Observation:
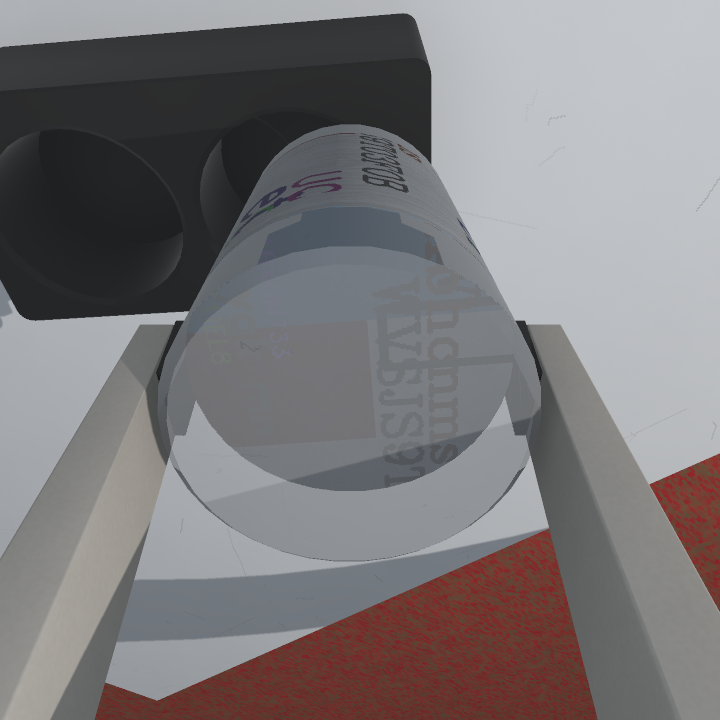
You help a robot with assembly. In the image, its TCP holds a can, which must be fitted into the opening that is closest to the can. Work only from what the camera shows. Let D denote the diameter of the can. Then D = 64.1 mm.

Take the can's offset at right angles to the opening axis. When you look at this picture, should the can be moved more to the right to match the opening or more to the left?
left

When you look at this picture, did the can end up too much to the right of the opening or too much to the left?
right

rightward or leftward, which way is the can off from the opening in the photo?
rightward

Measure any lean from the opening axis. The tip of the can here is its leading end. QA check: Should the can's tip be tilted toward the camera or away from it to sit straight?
The tip should be tilted 11° toward the camera.

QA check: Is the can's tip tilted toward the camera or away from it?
The tip is tilted 11° away from the camera.

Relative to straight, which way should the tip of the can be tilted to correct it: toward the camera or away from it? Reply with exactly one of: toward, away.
toward

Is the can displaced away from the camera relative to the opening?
No

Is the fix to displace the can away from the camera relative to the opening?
Yes
